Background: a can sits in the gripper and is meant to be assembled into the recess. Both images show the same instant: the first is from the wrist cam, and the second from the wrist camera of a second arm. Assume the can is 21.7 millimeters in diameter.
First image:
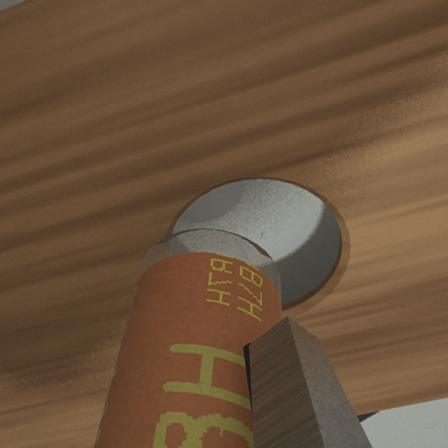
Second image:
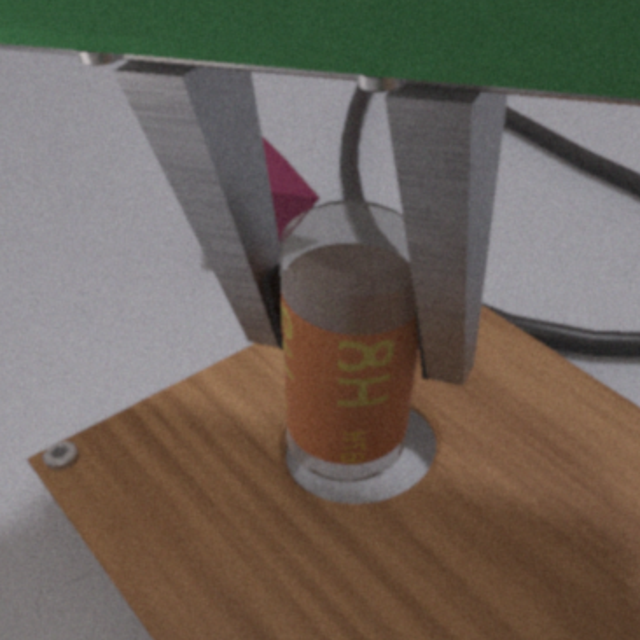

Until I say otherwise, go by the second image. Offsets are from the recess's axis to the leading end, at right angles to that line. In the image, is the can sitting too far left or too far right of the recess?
Left
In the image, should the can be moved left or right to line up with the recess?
Right
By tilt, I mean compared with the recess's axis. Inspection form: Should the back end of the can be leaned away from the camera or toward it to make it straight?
The back end should be leaned 4° away from the camera.
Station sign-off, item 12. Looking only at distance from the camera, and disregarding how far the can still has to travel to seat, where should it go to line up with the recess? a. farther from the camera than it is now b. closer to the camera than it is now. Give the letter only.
a
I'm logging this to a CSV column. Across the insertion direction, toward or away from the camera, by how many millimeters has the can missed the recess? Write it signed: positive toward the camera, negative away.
8.9
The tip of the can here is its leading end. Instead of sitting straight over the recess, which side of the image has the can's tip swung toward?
Left
